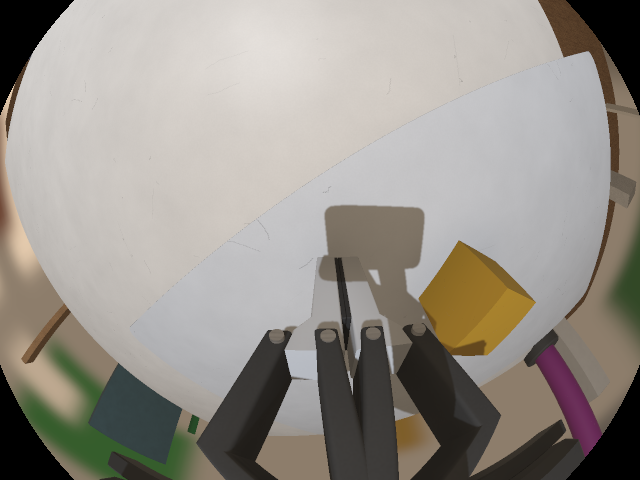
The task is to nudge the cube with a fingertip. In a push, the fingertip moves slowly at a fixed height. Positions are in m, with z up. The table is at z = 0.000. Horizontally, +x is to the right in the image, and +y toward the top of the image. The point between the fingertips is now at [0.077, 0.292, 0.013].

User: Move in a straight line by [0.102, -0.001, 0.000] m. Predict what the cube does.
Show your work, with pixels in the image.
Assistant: The push goes from [337, 274] to [489, 266].
In the image, it goes mostly right.
The center of mass is at [477, 301]. Projected to the push's height, it's at [469, 291].
The push's line passes above the center of mass.
Pushing right, above the center of mass, turns it clockwise.
Answer: It slides, and turns clockwise by about 50° (seen from above).
